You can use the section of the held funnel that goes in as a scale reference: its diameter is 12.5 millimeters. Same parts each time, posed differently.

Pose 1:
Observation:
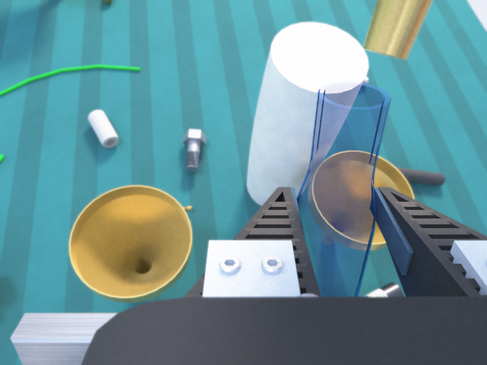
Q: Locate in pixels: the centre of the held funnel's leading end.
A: (384, 54)
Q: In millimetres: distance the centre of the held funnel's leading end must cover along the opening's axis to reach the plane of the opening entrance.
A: 9.6 mm

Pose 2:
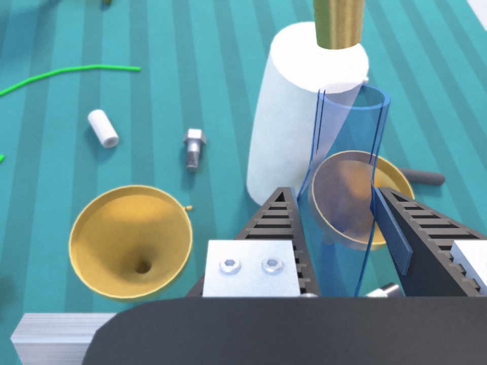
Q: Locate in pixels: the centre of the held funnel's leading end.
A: (338, 40)
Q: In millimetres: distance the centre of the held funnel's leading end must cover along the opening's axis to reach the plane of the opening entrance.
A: 12.2 mm

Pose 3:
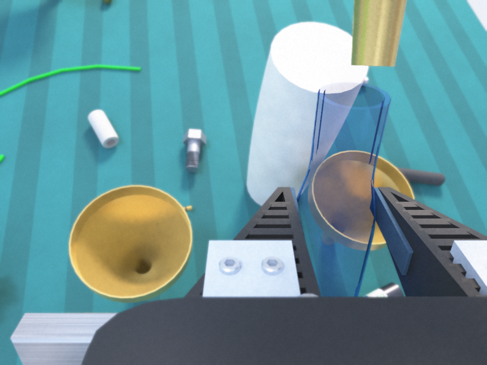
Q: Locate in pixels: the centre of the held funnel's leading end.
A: (372, 65)
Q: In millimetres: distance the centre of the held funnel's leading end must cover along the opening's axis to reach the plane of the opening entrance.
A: 6.2 mm

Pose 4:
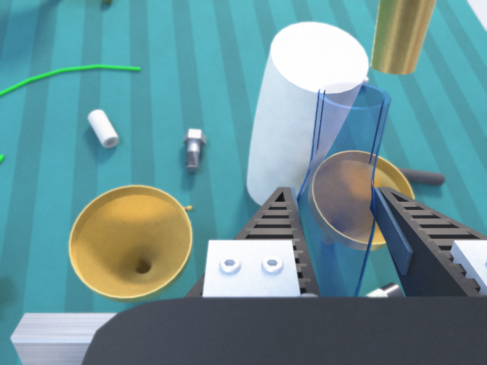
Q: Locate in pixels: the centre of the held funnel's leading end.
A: (392, 67)
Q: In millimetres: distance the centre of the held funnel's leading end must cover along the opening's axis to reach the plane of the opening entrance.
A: 6.2 mm

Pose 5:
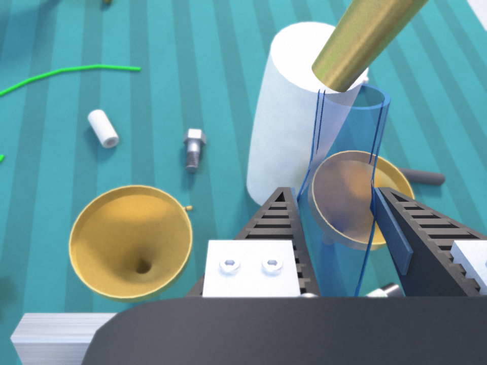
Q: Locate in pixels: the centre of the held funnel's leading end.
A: (329, 77)
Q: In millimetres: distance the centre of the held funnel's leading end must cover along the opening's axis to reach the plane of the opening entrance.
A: 5.0 mm

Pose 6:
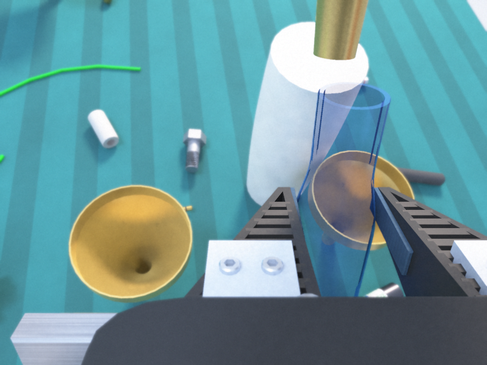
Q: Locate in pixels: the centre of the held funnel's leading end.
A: (334, 55)
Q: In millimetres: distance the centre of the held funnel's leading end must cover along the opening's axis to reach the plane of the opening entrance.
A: 8.2 mm

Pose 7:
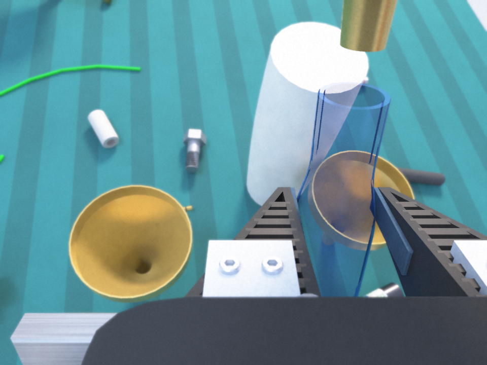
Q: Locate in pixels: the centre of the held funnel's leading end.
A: (362, 45)
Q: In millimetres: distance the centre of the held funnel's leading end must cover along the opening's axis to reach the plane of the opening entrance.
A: 11.8 mm

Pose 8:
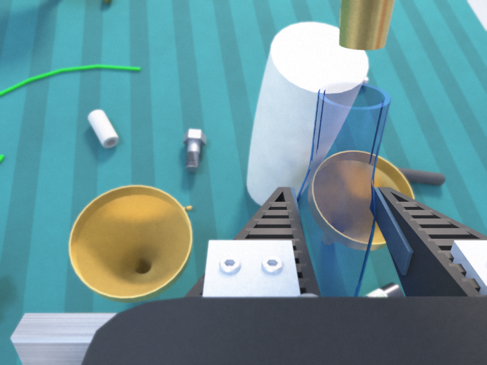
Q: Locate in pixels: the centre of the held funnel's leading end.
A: (361, 44)
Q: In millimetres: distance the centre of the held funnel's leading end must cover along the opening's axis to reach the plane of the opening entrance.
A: 12.1 mm
